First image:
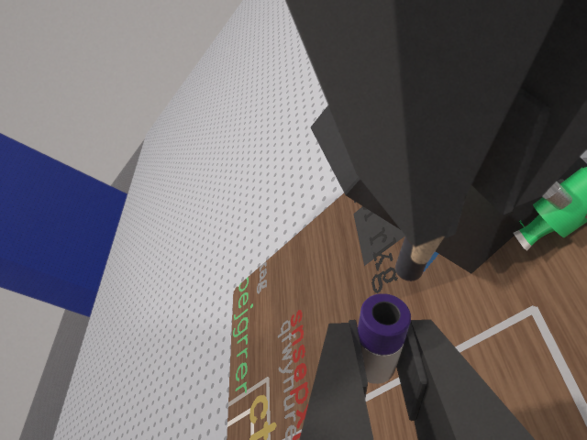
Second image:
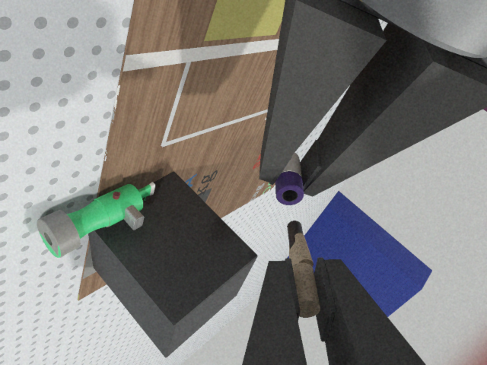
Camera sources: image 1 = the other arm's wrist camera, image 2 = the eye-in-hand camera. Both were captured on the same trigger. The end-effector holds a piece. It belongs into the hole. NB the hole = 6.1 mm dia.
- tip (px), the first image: (408, 270)
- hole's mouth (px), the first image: (386, 313)
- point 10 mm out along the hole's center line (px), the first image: (392, 286)
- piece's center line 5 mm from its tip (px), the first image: (414, 255)
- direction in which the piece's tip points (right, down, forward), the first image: [-0.02, 0.62, 0.78]
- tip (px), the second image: (294, 225)
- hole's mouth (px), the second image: (289, 195)
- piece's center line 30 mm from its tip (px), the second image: (304, 291)
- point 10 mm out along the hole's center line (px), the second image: (291, 213)
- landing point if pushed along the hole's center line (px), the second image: (291, 189)
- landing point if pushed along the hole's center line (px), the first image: (393, 325)
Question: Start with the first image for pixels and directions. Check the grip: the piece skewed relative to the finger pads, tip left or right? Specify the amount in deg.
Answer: left, 3 degrees
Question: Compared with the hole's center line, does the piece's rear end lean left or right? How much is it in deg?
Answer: right, 3 degrees
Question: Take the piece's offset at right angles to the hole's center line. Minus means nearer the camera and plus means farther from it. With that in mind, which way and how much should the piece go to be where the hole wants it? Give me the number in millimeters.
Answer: +3 mm
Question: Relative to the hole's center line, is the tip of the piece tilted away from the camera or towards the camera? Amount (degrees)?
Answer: away, 5 degrees
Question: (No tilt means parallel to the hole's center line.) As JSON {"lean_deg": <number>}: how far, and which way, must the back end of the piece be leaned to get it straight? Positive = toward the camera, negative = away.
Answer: {"lean_deg": -5}
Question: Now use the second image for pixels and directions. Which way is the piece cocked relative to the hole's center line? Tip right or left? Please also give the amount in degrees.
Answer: left, 2 degrees
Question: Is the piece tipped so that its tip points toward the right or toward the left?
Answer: Its tip points toward the left.
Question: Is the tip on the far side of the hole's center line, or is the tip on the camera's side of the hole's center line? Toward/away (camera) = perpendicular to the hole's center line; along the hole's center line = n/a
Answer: camera's side
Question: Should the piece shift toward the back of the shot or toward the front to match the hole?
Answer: Toward the back
